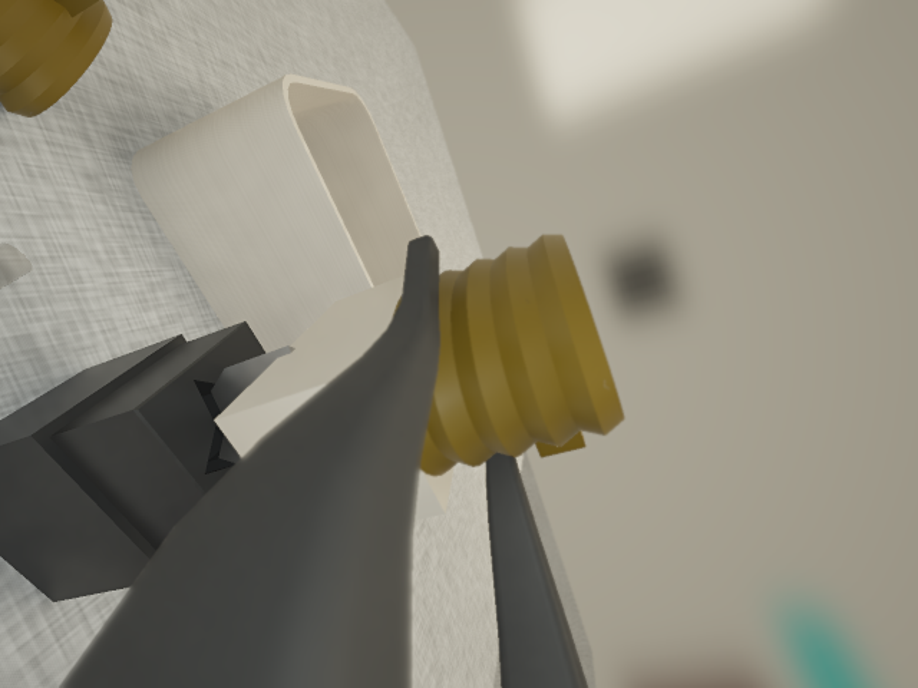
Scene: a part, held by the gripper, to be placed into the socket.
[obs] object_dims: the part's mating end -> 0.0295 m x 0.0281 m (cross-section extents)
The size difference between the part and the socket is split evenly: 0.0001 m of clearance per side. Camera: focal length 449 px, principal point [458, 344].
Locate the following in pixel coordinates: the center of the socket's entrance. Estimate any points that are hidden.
[247, 423]
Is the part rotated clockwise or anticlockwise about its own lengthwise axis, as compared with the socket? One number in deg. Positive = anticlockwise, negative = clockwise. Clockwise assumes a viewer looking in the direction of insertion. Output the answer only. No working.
-1.4
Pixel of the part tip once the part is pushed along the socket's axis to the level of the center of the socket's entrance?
[247, 423]
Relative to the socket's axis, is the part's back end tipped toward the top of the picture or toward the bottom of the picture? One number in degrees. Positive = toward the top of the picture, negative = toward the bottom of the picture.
+1.0
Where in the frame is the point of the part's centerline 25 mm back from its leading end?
[347, 392]
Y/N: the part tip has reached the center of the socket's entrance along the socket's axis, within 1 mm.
yes
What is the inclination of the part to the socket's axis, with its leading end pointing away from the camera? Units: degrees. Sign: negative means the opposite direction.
+1.2
